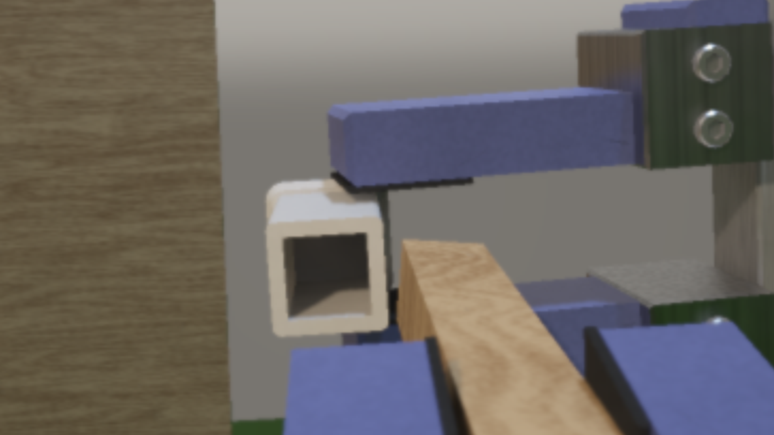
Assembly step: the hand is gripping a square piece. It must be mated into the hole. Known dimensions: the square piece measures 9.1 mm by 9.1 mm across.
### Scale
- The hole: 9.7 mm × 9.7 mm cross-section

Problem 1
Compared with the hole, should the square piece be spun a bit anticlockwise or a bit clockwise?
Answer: anticlockwise

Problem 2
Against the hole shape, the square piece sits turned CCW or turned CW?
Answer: CW

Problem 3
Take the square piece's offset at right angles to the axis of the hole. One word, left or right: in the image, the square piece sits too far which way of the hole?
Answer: right

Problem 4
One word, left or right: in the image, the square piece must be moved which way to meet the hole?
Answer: left
